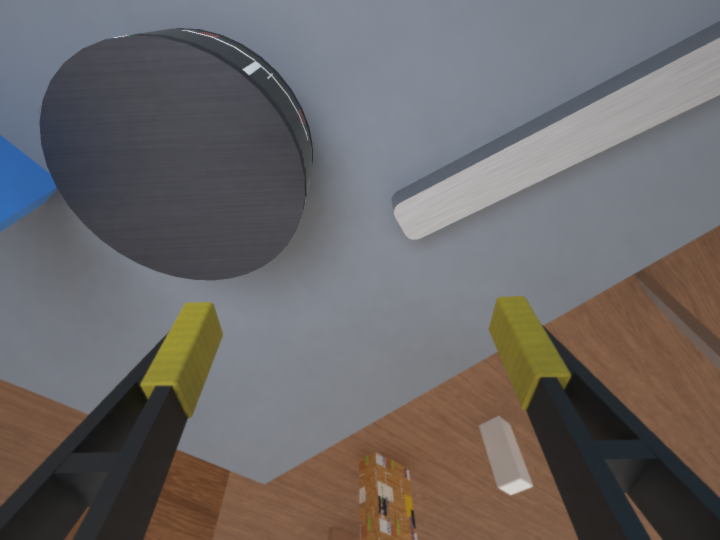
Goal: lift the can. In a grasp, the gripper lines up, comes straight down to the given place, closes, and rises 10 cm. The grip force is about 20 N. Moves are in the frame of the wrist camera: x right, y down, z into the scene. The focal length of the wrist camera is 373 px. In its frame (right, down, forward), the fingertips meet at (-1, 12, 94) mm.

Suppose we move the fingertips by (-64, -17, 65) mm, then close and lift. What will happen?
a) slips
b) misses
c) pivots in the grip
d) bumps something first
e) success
a
